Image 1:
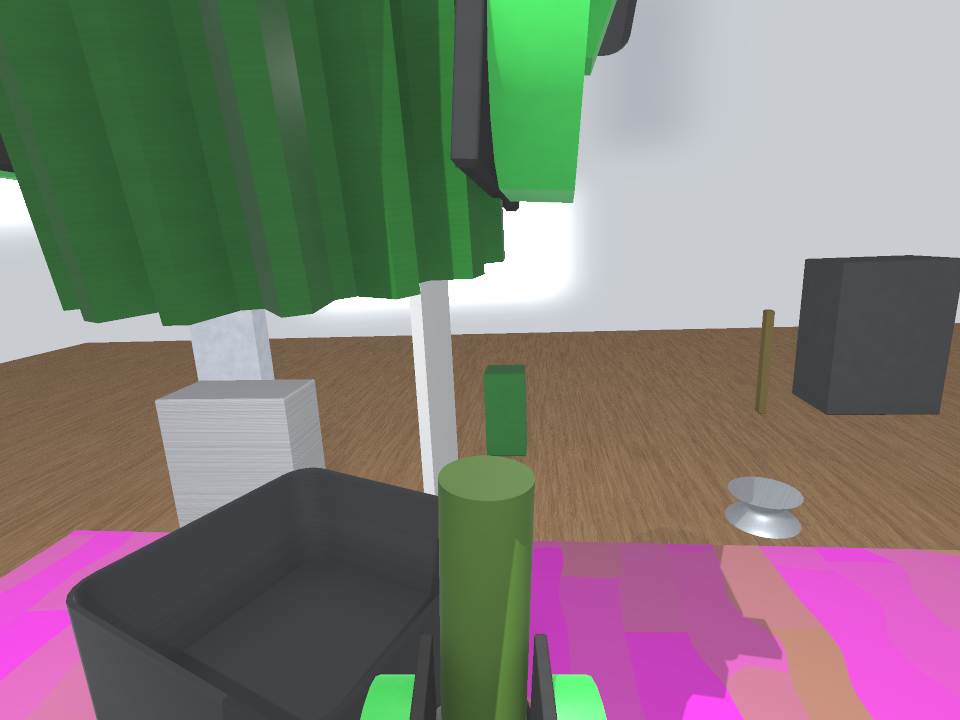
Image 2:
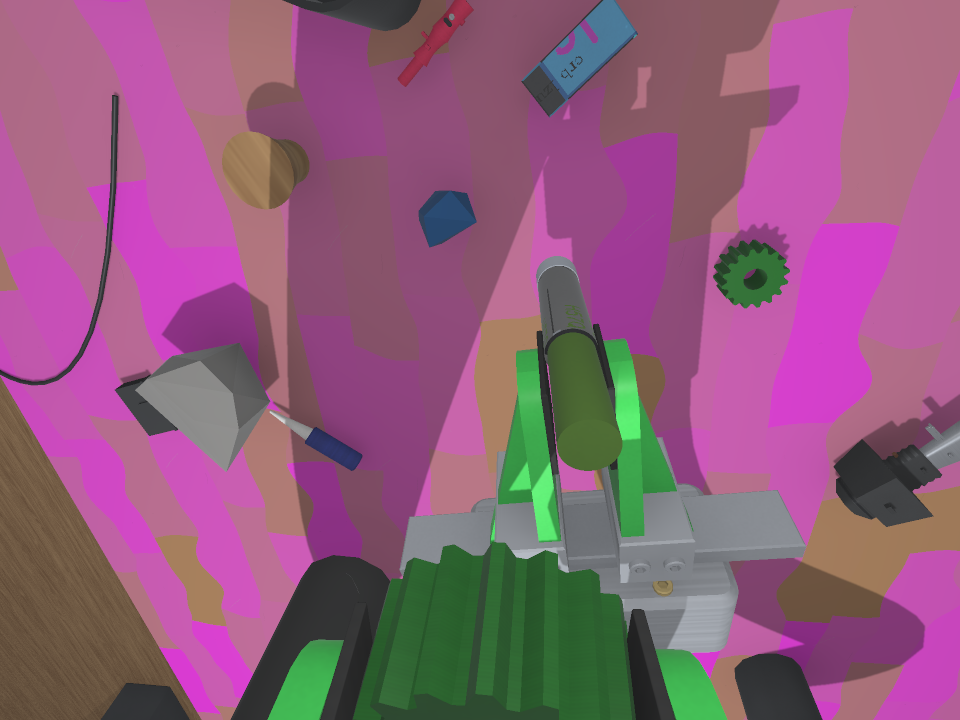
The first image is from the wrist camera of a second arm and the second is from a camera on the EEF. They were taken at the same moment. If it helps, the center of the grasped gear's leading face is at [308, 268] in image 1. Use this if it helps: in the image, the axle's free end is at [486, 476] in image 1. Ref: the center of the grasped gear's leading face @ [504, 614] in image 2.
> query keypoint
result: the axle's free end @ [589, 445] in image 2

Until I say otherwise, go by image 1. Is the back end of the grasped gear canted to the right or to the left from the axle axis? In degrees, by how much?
5° left
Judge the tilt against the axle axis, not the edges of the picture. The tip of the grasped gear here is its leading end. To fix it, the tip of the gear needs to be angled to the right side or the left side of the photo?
It needs to be angled to the left side.
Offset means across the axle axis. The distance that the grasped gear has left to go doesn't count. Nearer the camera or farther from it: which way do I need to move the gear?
Farther from it.
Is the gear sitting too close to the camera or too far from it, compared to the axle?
Too close
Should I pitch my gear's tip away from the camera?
No.
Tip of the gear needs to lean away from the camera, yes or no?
No
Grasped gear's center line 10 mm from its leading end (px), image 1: [283, 130]
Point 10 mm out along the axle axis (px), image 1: [487, 385]
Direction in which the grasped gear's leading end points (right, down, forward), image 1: [0.06, 0.94, 0.34]
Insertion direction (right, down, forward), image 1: [-0.01, 0.97, 0.24]
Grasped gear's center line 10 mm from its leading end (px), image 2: [497, 700]
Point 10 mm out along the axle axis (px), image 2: [598, 491]
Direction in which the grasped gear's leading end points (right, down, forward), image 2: [0.11, -0.58, 0.81]
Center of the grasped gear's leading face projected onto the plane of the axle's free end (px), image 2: [507, 493]
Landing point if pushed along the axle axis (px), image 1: [326, 519]
